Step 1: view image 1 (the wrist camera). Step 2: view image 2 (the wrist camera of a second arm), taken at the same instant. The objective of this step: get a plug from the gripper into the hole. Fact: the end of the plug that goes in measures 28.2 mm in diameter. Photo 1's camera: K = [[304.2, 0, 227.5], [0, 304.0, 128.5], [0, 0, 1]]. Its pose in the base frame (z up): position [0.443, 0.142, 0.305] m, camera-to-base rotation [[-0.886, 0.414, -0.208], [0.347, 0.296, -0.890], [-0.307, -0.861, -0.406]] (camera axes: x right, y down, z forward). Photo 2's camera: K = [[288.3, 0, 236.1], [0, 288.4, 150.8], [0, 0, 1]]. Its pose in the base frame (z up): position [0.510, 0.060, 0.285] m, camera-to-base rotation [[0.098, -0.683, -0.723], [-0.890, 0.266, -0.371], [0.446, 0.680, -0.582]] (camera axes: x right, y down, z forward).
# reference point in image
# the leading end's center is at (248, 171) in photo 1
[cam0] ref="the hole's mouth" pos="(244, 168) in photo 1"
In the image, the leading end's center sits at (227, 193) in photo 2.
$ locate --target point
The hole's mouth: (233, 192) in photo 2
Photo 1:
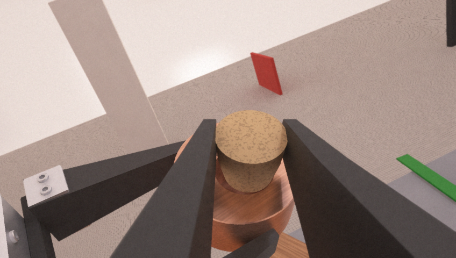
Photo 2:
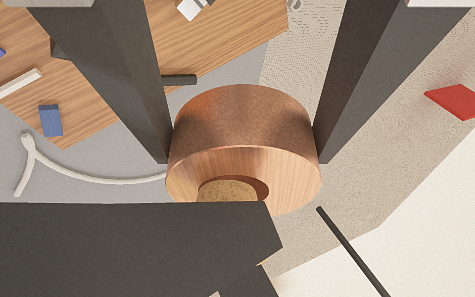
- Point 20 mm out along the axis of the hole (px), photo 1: (246, 140)
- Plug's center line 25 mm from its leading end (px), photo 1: (250, 135)
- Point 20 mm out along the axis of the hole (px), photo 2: (233, 242)
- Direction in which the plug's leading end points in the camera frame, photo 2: [0.00, -0.82, 0.58]
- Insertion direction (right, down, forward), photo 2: [0.00, -0.82, 0.57]
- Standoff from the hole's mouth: 0.3 mm
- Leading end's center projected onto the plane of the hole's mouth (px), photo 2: (227, 193)
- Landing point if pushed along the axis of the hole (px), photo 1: (248, 171)
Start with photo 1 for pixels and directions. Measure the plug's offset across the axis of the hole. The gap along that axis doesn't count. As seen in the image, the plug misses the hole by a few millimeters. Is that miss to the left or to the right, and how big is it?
To the right, 1.9 mm
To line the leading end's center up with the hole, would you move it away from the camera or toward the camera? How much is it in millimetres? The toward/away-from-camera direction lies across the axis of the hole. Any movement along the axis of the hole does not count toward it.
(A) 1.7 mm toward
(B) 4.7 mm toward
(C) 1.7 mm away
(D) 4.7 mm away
C
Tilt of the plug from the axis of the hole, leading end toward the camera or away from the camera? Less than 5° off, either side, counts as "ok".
ok
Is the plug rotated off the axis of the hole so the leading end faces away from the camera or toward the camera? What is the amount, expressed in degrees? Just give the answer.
0°
